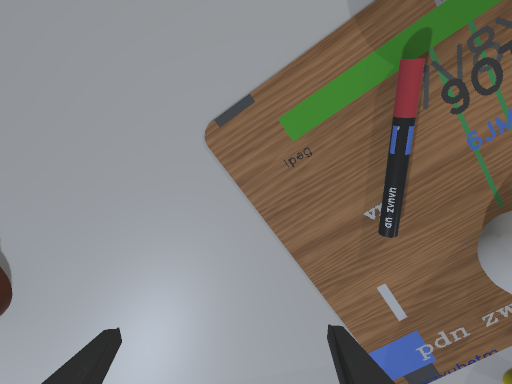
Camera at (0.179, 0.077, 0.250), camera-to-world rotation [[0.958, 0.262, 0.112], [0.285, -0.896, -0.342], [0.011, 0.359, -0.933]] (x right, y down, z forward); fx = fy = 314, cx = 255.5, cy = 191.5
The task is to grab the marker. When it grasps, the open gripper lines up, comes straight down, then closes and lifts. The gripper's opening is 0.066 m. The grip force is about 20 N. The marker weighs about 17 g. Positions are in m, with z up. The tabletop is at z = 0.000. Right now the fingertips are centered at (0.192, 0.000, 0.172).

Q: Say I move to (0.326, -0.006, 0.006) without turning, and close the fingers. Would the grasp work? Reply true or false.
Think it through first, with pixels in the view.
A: Open fingertips: (350, 222) and (426, 221)
Their height above the table: 0.006 m
Way in: clear.
The fingers overlap it by 0.010 m from their tips.
Width at the pads: 0.015 m
Once gripped, the pads press on it head-on.
Weight: about 17 g
Center of mass: (398, 154), 0.060 m horizontally from the middle of where it's gripped
The pads can hold that.
Answer: true

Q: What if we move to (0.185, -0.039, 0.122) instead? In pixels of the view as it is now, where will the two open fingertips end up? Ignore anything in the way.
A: (134, 310) and (264, 308)
